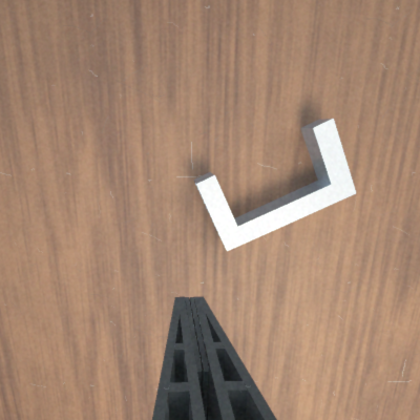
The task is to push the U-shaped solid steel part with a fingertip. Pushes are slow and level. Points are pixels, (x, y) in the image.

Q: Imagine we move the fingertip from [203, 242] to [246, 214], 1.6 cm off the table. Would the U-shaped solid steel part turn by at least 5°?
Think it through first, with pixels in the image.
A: In the image, it goes mostly right.
The center of mass is at [275, 196].
The push's line passes through the center of mass.
Pushing right, through the center of mass, slides it with almost no turn.
Answer: No.
